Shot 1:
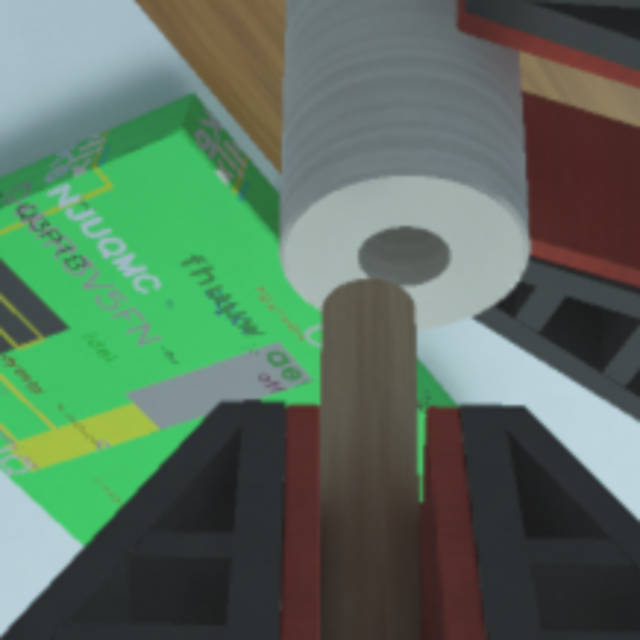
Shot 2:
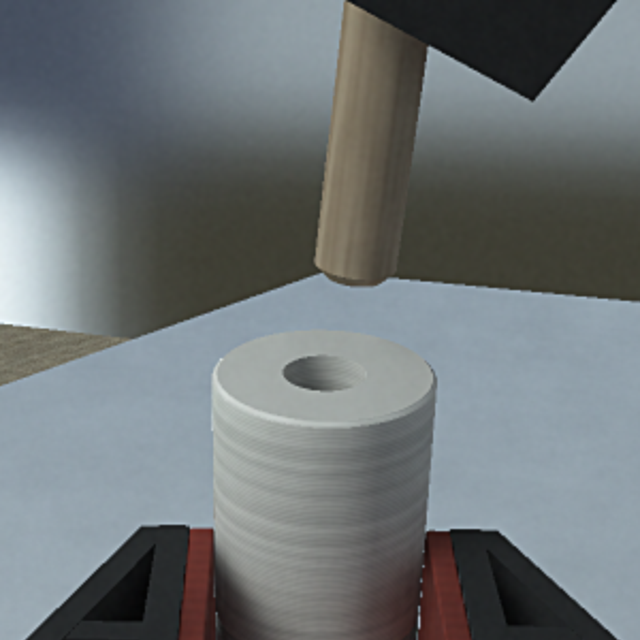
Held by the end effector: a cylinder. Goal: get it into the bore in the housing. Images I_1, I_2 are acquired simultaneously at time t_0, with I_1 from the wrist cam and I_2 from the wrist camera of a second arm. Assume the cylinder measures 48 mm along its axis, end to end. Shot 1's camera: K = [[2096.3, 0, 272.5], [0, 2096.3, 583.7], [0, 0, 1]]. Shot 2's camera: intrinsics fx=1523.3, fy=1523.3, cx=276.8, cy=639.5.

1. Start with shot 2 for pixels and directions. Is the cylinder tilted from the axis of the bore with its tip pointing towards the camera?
Yes
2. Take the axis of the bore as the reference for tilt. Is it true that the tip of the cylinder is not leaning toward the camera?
No
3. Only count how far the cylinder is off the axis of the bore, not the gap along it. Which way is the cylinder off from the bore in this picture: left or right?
right
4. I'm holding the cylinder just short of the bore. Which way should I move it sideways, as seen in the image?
Left.
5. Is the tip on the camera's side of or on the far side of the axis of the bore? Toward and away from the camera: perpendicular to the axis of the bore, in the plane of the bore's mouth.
Far side
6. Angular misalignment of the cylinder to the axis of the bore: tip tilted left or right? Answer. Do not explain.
Left
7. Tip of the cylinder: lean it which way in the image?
Right
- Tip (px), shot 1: (368, 301)
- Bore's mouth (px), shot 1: (404, 257)
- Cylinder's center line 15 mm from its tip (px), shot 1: (368, 453)
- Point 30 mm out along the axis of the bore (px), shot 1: (408, 581)
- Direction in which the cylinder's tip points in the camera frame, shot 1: [0.03, -0.81, 0.59]
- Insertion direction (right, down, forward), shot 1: [0.02, -0.86, 0.51]
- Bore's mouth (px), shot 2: (324, 372)
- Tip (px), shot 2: (354, 277)
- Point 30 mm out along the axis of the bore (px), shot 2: (336, 13)
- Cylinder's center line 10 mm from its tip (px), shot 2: (368, 162)
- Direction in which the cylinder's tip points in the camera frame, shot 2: [-0.10, 0.84, 0.54]
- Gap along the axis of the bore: 7.3 mm
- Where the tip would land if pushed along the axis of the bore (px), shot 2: (350, 354)
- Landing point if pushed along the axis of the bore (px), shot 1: (368, 227)
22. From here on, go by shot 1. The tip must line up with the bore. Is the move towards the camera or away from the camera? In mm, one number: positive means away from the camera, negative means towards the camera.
3.7
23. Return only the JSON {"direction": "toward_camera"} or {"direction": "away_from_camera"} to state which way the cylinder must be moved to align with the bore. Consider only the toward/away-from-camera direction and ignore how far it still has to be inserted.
{"direction": "away_from_camera"}
